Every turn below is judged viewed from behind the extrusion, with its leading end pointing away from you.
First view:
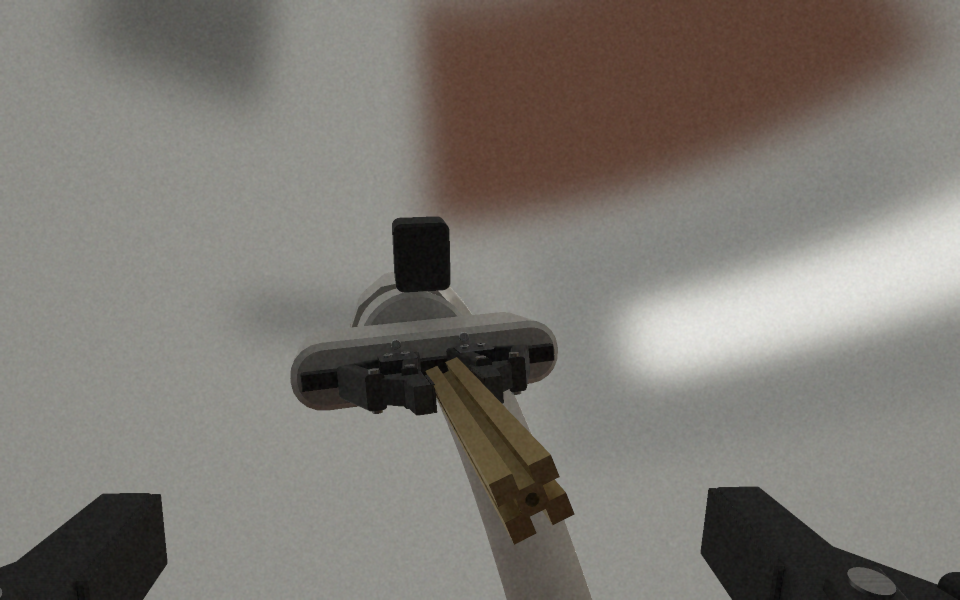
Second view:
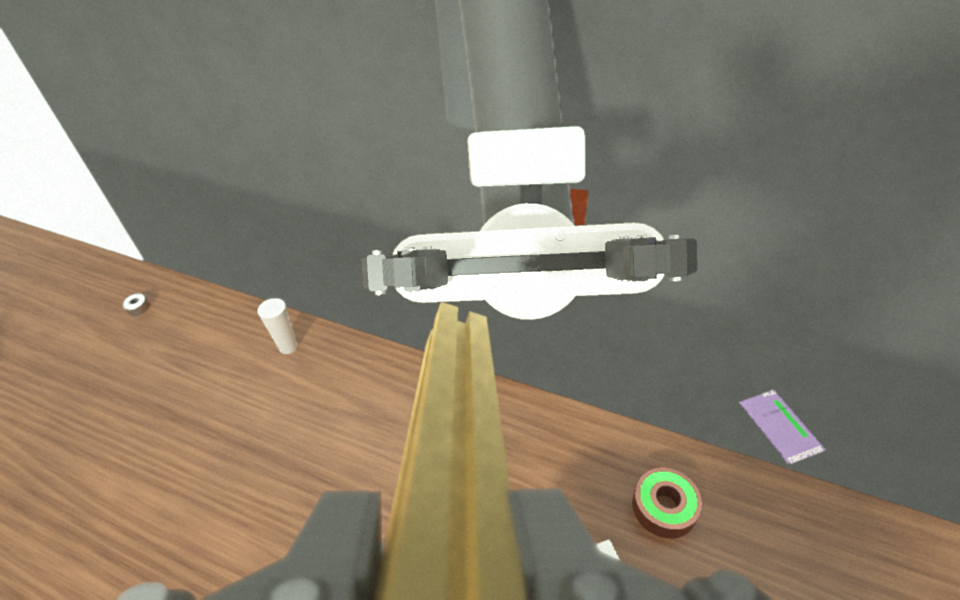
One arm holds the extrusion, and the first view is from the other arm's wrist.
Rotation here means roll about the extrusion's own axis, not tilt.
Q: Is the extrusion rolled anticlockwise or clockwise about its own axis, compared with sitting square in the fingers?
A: clockwise
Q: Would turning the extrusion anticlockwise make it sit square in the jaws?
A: yes
